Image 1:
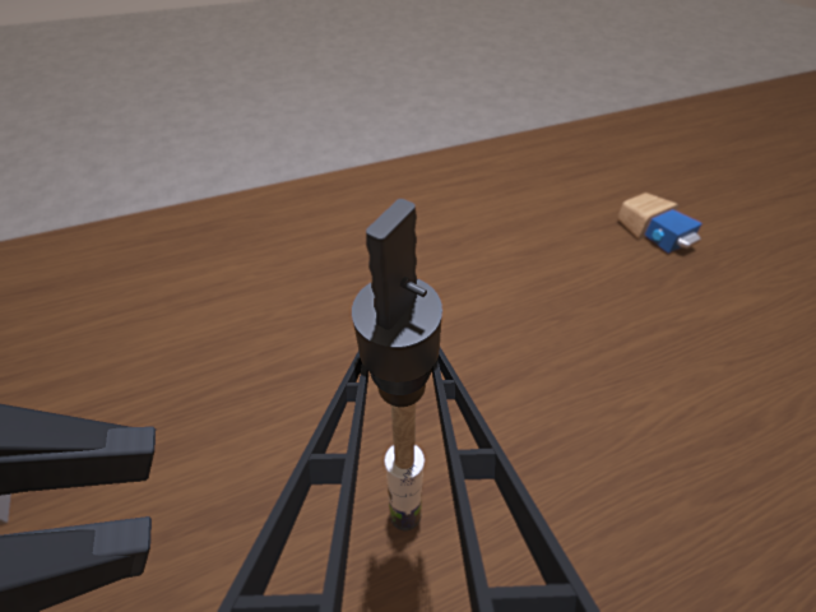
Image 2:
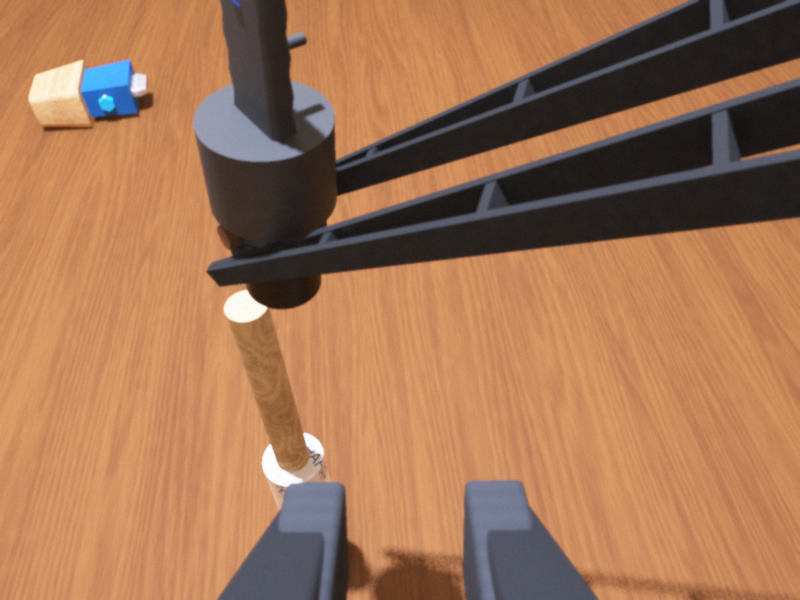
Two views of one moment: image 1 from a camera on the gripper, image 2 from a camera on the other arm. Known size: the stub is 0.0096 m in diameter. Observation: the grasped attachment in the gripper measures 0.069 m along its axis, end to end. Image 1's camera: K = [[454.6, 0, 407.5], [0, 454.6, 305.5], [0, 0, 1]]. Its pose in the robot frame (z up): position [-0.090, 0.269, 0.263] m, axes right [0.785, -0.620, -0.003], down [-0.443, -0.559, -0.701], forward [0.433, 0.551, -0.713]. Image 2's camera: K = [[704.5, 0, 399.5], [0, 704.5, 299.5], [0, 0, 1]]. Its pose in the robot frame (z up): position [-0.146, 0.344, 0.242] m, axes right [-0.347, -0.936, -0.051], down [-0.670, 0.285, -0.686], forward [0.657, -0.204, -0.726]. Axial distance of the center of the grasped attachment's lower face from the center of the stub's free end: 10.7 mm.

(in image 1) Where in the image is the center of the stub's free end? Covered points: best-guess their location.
(403, 376)
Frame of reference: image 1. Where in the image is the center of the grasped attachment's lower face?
(401, 385)
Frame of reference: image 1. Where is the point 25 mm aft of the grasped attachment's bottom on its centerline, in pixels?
(399, 341)
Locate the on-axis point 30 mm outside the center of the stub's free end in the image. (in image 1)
(402, 318)
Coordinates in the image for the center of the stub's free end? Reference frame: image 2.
(246, 305)
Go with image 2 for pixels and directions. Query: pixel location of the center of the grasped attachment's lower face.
(283, 281)
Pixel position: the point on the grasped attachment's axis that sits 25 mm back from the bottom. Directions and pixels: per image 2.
(273, 187)
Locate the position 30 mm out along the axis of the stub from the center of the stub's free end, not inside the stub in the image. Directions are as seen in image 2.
(212, 198)
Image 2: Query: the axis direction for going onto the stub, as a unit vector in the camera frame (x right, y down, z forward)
[0.05, 0.69, 0.73]
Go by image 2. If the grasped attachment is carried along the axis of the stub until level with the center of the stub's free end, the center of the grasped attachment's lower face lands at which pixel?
(292, 316)
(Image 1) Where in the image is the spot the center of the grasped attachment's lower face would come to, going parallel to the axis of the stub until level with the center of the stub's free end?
(402, 403)
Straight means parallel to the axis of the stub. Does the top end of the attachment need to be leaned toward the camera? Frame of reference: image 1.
No
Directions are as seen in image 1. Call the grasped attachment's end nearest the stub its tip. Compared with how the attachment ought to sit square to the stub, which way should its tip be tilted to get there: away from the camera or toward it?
Toward it
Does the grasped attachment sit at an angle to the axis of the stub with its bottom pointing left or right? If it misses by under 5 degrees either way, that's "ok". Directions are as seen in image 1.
ok
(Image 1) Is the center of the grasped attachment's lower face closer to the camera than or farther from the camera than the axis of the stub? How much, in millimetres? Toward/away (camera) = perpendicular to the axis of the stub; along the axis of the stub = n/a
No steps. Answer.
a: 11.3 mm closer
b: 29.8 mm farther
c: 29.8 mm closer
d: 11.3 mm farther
a
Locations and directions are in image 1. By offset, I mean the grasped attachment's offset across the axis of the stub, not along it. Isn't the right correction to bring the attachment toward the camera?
No
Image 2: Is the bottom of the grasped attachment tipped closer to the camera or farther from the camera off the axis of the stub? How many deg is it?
4.5 degrees farther
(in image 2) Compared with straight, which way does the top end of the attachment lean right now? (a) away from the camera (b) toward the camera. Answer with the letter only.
b
